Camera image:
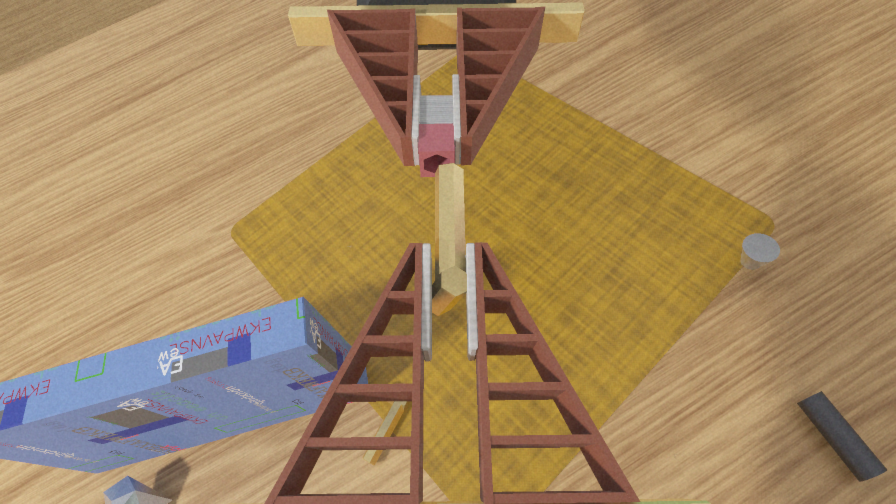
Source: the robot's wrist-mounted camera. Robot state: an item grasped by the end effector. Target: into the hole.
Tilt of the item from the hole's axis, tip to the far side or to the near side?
Near side
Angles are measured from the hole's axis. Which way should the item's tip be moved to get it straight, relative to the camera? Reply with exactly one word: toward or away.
away
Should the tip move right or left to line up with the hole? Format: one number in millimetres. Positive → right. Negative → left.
-3.6
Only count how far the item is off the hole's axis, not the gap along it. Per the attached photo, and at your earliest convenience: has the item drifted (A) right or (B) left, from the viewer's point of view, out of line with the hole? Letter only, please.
A
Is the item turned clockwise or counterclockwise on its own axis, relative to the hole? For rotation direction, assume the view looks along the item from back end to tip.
Clockwise
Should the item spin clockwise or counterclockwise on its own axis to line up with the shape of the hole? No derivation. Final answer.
Counterclockwise
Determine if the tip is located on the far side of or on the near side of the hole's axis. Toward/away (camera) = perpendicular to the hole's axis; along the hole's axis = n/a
Near side
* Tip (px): (449, 169)
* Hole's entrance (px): (436, 164)
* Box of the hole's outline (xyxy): [423, 154, 450, 173]
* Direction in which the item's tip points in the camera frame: [-0.01, -0.91, 0.42]
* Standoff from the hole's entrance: 5.2 mm
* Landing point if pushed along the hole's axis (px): (448, 156)
